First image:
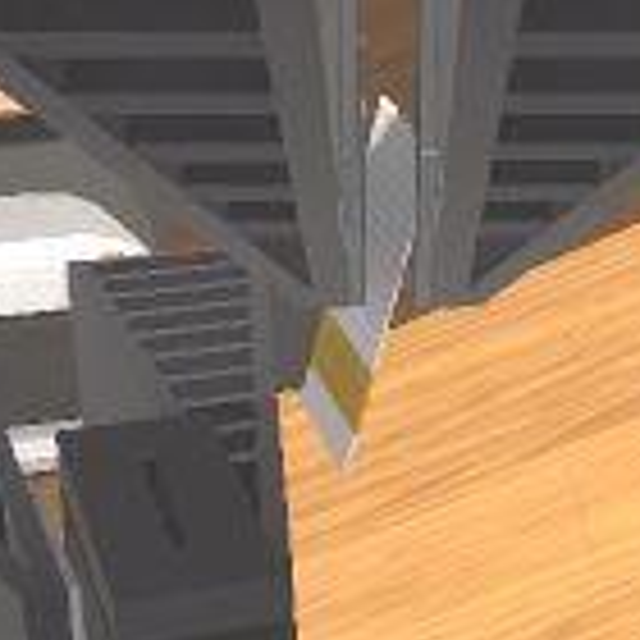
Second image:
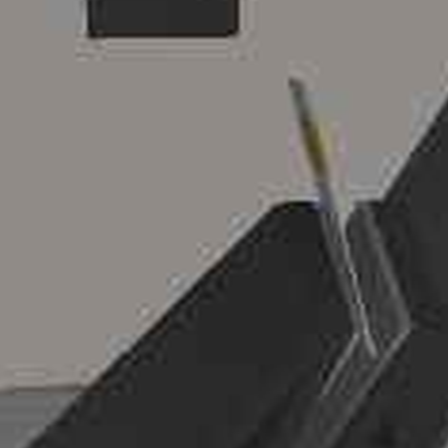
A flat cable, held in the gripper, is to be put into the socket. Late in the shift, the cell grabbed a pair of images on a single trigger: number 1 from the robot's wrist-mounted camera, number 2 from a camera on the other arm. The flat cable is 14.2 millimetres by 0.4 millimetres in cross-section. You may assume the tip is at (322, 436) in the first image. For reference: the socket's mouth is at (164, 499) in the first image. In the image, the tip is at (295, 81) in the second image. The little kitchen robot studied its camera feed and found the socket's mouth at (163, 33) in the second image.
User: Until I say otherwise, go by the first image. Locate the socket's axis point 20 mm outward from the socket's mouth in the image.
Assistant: (156, 303)
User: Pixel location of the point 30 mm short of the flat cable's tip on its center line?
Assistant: (408, 124)
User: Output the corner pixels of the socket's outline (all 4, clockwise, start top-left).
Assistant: (140, 457), (154, 455), (190, 543), (175, 545)
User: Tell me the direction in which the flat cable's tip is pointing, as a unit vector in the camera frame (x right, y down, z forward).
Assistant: [-0.26, 0.86, 0.44]
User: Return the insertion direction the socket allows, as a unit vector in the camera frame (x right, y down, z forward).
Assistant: [-0.04, 0.83, 0.55]
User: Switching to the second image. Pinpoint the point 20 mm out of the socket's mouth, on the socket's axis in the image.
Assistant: (166, 216)
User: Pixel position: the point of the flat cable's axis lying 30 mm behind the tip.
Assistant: (364, 342)
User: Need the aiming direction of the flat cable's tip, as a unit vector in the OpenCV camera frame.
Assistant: [-0.26, -0.97, -0.04]
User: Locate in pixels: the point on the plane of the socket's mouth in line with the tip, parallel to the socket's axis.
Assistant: (295, 30)
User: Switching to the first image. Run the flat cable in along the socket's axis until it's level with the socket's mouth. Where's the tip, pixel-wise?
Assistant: (321, 487)
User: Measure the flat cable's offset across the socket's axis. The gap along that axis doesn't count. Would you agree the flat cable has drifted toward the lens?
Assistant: No
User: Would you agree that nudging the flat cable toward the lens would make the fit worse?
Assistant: No
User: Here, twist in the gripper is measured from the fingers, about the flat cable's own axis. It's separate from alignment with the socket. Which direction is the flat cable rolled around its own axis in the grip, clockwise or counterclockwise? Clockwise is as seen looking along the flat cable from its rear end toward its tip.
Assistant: Counterclockwise
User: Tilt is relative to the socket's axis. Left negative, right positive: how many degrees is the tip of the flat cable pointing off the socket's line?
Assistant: -13°
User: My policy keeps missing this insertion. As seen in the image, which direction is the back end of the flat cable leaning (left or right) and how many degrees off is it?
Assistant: Right, 13 degrees
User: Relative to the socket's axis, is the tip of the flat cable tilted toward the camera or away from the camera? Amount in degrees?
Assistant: Toward, 5°
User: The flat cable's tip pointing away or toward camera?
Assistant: toward
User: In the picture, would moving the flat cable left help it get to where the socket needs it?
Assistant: Yes
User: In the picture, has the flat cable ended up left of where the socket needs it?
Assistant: No
